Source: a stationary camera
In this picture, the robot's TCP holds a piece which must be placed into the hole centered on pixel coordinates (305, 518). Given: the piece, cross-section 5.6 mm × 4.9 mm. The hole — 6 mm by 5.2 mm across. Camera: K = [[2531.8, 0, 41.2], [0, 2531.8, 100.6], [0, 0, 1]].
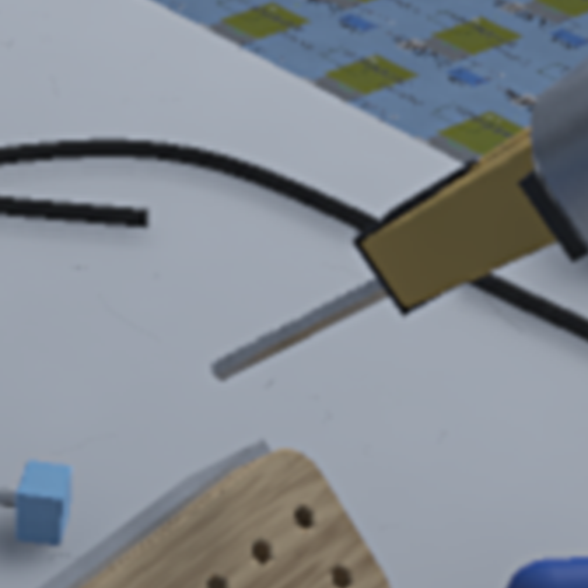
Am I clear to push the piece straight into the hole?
No. Roll the piece 2° clockwise, as seen from its tail end. Move the piece 39.0 mm down in the image and 5.4 mm farther from the camera. Then guide it straight in.
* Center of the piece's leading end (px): (218, 370)
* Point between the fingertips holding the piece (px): (397, 261)
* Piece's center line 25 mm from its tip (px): (288, 335)
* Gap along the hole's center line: 1.5 mm
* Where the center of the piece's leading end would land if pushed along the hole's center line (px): (214, 373)
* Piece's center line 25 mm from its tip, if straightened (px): (287, 334)
